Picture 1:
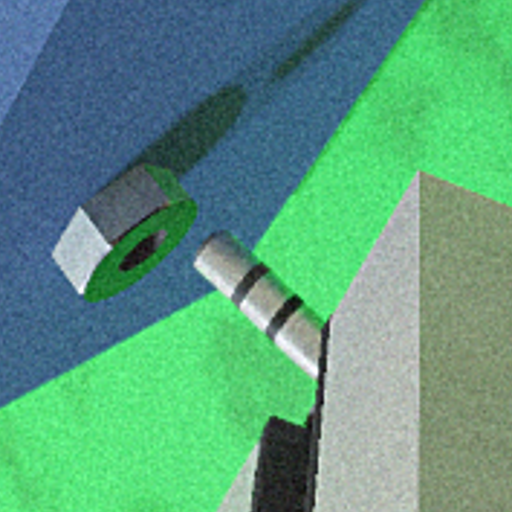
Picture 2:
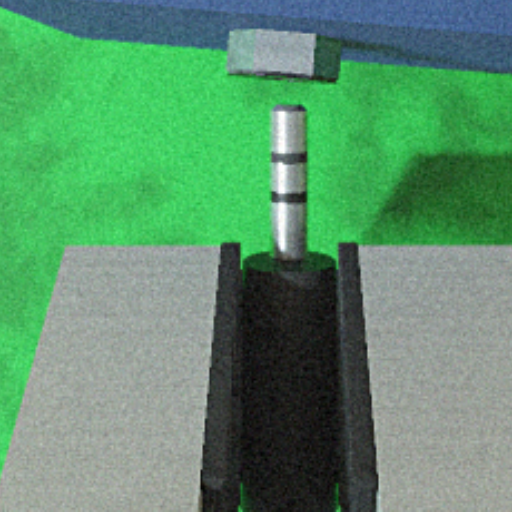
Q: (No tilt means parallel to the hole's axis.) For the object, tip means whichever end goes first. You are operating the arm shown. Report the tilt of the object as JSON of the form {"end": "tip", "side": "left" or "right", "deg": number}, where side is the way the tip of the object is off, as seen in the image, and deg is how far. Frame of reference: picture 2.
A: {"end": "tip", "side": "left", "deg": 4.7}
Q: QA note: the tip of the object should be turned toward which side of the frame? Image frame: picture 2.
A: Right
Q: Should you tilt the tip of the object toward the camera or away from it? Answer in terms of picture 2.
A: away
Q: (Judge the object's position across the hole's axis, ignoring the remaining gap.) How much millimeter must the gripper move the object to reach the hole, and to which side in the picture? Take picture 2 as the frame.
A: 0.8 mm to the left
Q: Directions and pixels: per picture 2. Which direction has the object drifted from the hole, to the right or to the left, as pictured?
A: It has drifted to the right.
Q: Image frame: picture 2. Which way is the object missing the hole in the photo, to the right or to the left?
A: It's missing it to the right.
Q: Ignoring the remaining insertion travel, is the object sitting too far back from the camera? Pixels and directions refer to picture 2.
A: Yes.
